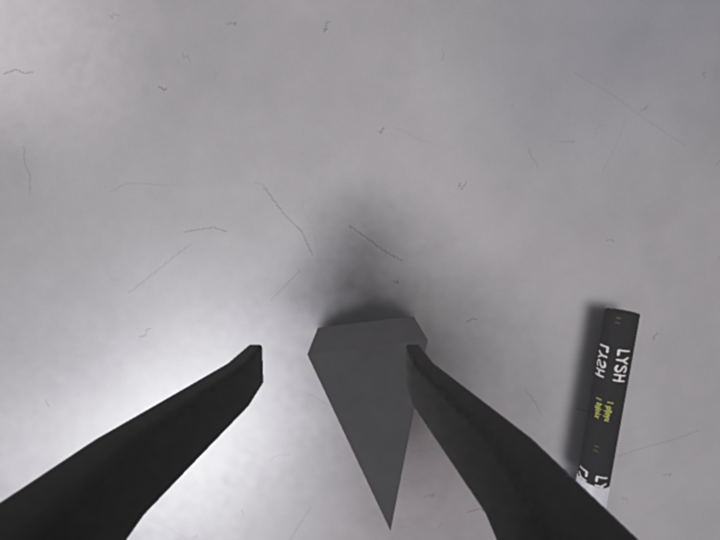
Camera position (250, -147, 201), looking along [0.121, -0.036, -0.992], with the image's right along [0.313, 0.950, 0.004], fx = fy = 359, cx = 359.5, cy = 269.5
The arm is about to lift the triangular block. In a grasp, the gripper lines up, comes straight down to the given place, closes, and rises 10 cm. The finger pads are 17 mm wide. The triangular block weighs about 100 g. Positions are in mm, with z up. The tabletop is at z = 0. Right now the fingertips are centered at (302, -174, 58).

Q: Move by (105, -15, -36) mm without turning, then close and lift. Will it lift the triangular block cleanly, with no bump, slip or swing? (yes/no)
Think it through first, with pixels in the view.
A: Open fingertips: (320, 520) and (427, 520)
Their height above the table: 22 mm
Way in: clear.
Between the pads: nothing. They close 4 mm to the side of it.
Answer: no
